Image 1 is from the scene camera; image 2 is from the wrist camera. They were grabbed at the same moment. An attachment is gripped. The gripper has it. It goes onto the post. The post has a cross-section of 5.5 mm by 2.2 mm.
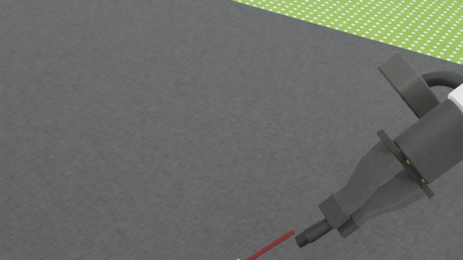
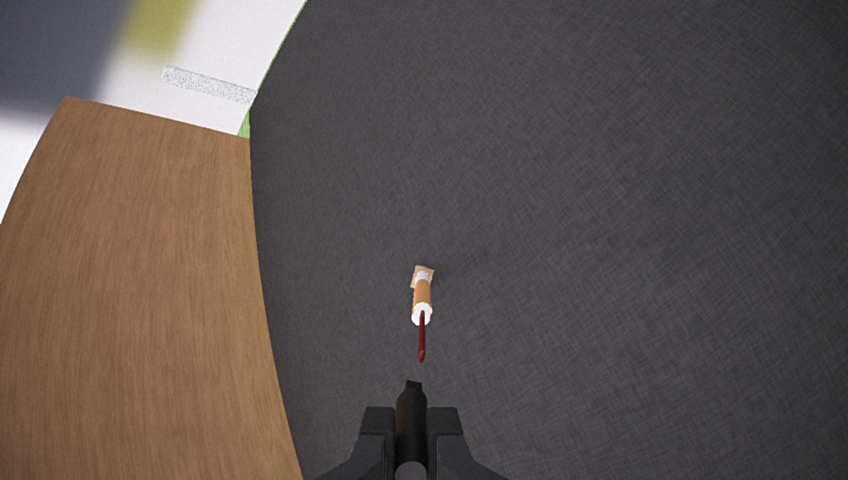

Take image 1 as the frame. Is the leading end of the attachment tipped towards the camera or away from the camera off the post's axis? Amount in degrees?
1 degree towards
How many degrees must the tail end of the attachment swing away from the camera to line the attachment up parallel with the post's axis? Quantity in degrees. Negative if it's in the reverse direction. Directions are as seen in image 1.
-1
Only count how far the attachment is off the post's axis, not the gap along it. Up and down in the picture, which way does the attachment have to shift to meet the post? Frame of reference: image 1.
Up
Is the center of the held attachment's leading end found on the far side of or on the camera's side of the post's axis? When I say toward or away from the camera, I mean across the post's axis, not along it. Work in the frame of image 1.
camera's side
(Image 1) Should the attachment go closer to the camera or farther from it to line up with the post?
Farther
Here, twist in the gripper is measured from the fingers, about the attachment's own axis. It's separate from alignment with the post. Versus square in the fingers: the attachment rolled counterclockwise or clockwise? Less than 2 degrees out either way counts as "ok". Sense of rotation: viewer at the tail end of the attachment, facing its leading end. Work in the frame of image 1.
clockwise
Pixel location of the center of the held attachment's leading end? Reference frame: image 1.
(297, 242)
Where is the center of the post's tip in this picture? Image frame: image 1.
(294, 230)
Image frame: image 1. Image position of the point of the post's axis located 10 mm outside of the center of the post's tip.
(303, 224)
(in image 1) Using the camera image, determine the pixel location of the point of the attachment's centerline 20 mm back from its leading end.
(317, 230)
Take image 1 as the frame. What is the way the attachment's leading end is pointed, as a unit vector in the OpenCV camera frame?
[-0.80, 0.55, 0.25]
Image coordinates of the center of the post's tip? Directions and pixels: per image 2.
(421, 357)
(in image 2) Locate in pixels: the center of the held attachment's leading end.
(411, 391)
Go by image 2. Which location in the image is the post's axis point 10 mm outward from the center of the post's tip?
(421, 367)
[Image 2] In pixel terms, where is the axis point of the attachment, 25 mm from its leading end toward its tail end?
(411, 425)
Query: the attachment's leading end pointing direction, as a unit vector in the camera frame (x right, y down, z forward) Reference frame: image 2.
[-0.02, -0.09, 1.00]
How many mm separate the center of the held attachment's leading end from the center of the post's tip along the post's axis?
0.2 mm
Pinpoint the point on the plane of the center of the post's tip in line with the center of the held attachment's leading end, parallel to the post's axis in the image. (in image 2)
(411, 390)
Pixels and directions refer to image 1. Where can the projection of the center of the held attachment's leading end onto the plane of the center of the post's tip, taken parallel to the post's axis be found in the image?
(297, 242)
